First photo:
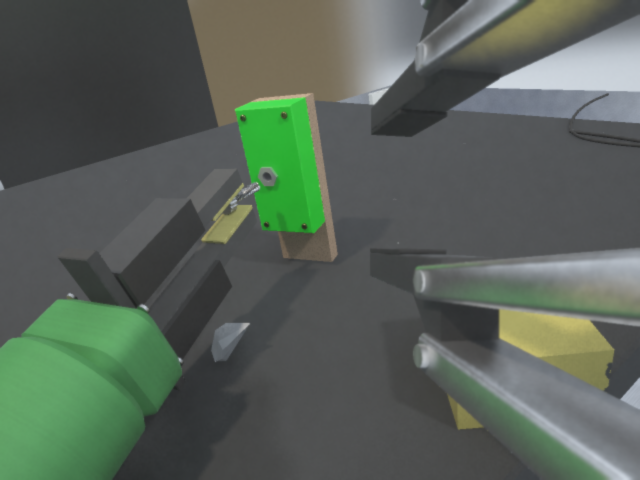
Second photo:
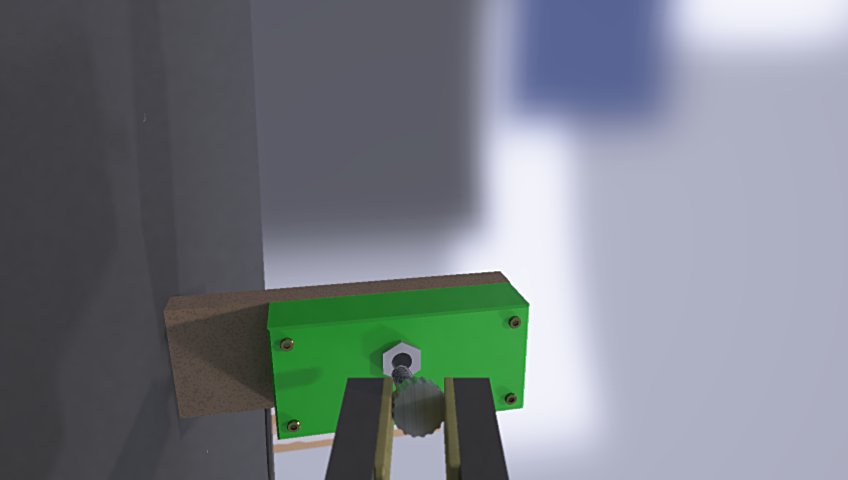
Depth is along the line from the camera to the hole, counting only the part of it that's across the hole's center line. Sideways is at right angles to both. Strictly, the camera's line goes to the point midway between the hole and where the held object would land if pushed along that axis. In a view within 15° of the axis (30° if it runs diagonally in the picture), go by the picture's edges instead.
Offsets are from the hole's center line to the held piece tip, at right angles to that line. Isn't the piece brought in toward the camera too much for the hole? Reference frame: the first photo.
No

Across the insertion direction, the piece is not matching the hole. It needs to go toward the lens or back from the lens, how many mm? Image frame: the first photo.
Toward the lens, 2.8 mm.

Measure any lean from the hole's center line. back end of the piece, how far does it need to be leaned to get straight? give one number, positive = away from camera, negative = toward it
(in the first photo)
-11°

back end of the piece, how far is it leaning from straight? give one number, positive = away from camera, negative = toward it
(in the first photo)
+11°

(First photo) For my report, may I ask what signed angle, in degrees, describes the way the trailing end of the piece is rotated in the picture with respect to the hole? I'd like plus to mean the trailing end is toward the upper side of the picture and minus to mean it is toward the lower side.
+7°

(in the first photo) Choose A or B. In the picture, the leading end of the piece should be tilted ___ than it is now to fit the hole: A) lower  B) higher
B

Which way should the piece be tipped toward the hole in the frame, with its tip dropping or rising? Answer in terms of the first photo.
rising

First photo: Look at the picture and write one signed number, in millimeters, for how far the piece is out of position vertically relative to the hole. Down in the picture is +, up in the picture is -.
+0.9 mm

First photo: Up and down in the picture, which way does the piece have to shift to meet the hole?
Up
